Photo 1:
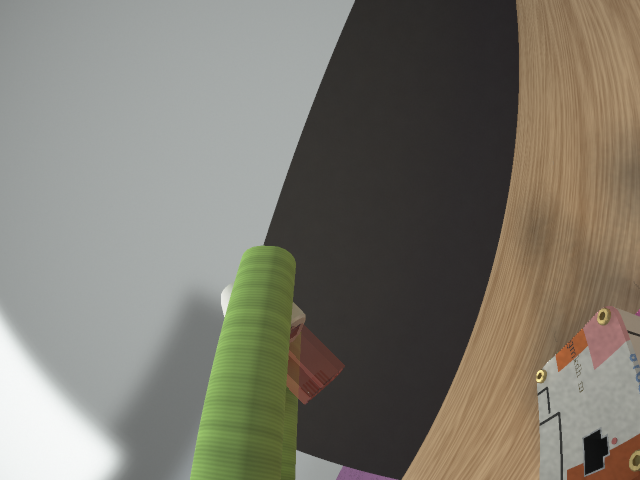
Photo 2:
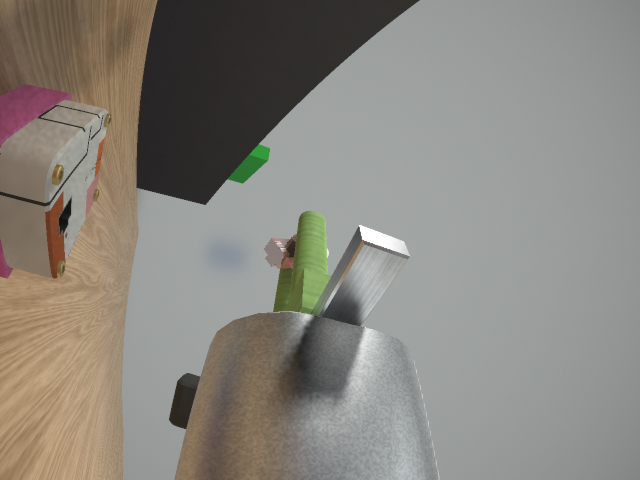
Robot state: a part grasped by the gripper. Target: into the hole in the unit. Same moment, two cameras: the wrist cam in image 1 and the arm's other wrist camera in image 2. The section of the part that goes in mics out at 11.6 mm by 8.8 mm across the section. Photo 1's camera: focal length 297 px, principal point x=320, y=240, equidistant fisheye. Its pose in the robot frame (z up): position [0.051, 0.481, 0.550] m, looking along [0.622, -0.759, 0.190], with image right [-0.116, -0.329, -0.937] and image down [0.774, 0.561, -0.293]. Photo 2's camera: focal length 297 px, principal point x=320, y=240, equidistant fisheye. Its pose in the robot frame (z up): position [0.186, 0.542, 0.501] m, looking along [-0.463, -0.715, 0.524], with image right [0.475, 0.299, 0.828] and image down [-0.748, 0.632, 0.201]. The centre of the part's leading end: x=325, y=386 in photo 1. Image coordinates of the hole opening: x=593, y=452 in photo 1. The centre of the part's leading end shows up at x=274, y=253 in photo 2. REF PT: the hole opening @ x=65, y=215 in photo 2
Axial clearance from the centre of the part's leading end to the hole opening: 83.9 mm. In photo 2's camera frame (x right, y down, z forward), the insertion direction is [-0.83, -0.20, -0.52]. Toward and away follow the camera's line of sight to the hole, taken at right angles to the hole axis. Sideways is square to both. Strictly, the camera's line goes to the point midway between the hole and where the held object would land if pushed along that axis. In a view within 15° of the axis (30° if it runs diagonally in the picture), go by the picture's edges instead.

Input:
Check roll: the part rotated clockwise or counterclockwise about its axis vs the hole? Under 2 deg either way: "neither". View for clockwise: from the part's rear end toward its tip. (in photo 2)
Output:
neither

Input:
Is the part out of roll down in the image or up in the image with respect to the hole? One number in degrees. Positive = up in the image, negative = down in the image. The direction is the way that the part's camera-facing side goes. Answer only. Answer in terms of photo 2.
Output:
0

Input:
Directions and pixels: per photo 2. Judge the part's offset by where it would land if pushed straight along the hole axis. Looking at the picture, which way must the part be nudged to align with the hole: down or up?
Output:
Down

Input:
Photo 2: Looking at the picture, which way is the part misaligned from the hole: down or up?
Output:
Up

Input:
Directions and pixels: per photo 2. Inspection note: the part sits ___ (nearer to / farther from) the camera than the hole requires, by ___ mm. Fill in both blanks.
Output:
Farther from, 4 mm

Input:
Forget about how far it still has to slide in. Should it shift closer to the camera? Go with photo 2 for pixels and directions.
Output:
Yes

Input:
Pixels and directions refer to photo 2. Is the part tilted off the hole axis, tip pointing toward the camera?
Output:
yes

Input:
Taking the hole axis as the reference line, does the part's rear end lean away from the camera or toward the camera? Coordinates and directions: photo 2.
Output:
away

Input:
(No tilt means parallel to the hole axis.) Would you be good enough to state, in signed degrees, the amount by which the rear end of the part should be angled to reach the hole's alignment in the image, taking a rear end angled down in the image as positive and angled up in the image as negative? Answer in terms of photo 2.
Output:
+8°

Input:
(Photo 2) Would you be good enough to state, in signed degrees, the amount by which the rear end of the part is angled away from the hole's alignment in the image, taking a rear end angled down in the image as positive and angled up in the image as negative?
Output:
-8°
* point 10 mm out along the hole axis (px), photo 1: x=572, y=452
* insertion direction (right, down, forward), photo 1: [0.94, 0.29, -0.19]
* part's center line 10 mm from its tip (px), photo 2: x=289, y=253
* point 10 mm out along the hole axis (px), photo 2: x=89, y=221
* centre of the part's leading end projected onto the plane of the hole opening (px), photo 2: x=69, y=207
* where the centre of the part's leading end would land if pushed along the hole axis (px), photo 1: x=592, y=437

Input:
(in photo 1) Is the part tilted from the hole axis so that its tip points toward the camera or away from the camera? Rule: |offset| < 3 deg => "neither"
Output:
neither
